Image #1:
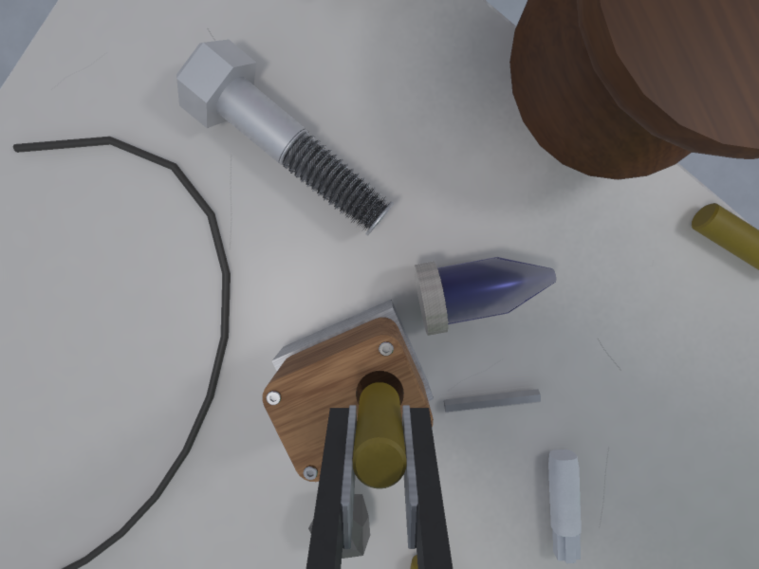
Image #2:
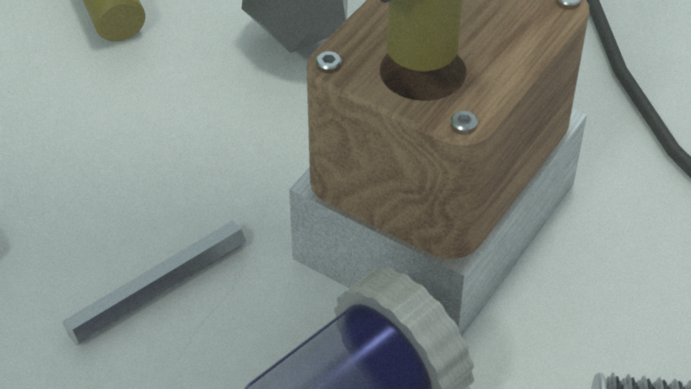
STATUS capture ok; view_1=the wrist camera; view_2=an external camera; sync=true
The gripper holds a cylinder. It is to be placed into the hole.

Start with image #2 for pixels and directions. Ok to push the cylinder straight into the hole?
Yes. It's lined up and straight, so slide it straight in.
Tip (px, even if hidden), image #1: (379, 400)
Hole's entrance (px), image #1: (379, 393)
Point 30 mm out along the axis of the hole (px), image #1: (380, 427)
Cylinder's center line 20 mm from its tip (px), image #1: (379, 423)
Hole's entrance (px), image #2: (422, 70)
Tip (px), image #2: (422, 50)
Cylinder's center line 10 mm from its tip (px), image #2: (424, 12)
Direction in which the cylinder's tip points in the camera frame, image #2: [0.00, 0.67, 0.74]
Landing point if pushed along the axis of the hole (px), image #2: (421, 68)
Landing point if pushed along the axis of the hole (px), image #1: (379, 396)
